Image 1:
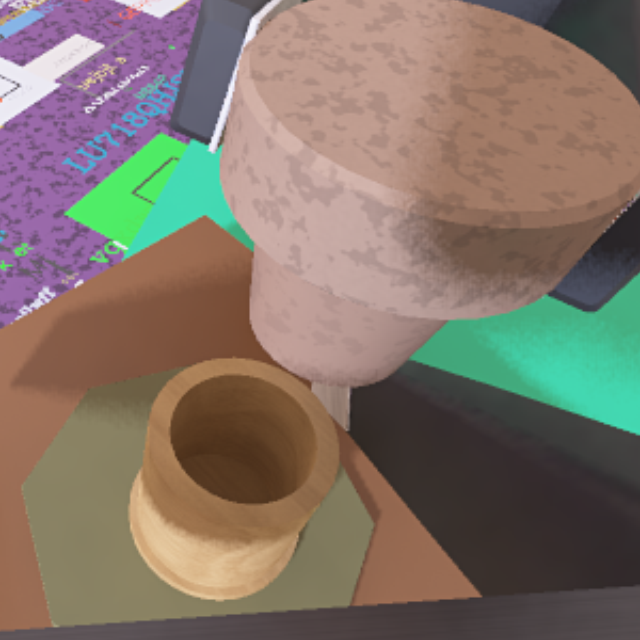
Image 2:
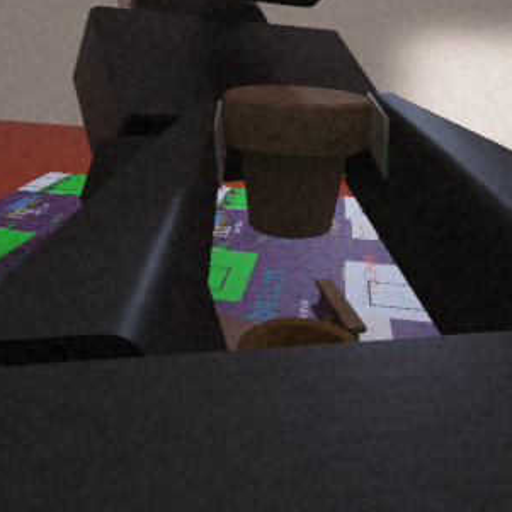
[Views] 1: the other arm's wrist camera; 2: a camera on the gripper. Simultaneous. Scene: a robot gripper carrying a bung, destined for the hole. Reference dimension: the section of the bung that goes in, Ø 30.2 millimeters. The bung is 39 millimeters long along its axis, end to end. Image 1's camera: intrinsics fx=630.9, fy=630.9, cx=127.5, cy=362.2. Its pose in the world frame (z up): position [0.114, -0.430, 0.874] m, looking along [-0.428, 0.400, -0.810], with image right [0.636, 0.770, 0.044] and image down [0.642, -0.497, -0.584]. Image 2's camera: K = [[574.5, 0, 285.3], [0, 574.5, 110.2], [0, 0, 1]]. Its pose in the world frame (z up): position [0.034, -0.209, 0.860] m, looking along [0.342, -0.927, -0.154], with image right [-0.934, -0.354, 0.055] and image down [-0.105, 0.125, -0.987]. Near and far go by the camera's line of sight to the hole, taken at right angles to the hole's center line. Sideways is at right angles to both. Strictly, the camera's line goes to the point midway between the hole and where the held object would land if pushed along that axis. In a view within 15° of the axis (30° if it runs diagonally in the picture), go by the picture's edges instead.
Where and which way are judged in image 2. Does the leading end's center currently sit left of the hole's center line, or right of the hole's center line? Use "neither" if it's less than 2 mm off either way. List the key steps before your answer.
Leading end at [290, 223], hole at [301, 350]
Gap along the axis ≈ 40.8 mm
Pushed straight in, it lands at [282, 349]
Its miss has a component of 18.4 px left
Scale that way ≈ 3.23 px/mm
Offset = 18.4 / 3.23 = 5.7 mm
So: left
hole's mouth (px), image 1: [243, 435]
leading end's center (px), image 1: [328, 320]
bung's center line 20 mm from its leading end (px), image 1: [375, 221]
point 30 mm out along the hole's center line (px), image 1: [277, 348]
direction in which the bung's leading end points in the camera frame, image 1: [-0.04, 0.58, 0.81]
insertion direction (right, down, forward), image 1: [-0.04, 0.58, 0.81]
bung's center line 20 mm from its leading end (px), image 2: [293, 158]
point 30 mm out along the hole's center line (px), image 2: [306, 258]
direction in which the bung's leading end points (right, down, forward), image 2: [-0.05, 0.99, 0.15]
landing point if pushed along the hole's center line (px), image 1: [269, 446]
